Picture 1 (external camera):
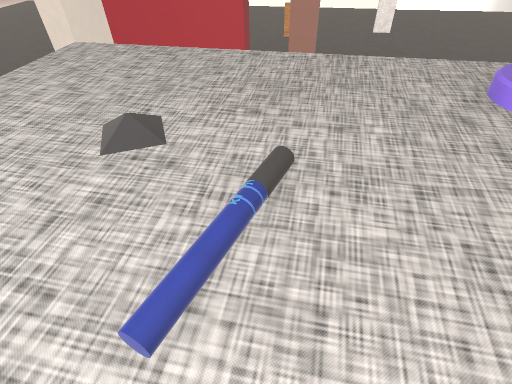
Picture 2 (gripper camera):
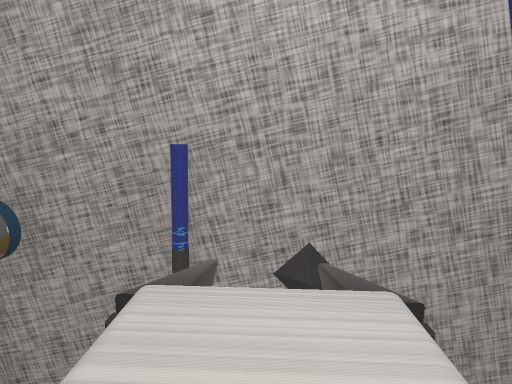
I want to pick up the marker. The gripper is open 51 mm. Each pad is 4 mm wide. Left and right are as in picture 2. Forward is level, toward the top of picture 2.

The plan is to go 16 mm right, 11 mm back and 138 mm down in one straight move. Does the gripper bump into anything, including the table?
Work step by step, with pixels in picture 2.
Path of the gripper's tip: [267, 265] to [285, 216]
Height above the table: 148 mm to 10 mm
Nothing is in the way.
Answer: No.
